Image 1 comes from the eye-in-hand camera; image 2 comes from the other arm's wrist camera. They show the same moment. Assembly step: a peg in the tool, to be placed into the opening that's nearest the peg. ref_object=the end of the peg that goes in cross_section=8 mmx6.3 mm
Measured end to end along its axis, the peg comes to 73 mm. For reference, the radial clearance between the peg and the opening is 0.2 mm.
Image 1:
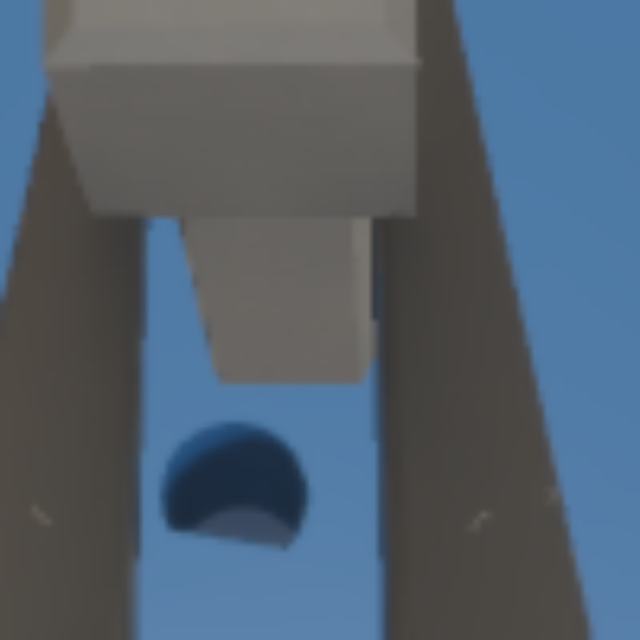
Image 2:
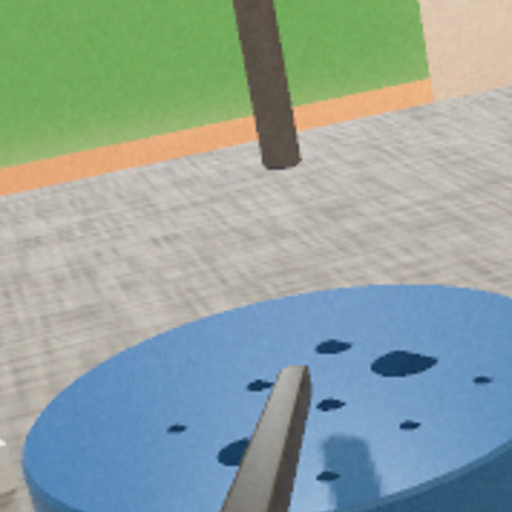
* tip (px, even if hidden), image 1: x=291, y=340
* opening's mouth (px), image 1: x=234, y=495
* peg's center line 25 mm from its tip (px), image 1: x=276, y=226
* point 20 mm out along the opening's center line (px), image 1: x=227, y=438
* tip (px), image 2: x=282, y=165
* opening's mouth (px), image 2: x=334, y=346
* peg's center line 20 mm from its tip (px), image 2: x=265, y=69
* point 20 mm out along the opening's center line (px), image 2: x=318, y=260
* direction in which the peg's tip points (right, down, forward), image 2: [0.10, 0.92, 0.39]
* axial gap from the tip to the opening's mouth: 41.4 mm
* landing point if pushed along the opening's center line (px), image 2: x=318, y=346
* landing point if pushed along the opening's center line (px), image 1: x=294, y=473

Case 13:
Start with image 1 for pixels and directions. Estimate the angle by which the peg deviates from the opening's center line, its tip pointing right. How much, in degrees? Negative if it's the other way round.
+1.3

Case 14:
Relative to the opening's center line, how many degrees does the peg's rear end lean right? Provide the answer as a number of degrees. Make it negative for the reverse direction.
-1.3

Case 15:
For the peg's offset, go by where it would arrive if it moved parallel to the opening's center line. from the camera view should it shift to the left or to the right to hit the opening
to the left

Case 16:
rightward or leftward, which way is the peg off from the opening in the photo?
rightward

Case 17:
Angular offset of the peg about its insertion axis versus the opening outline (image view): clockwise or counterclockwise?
counterclockwise

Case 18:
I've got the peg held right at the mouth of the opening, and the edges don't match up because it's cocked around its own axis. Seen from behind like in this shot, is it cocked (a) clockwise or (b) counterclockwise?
b

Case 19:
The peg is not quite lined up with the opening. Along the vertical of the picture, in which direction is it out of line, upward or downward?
Upward
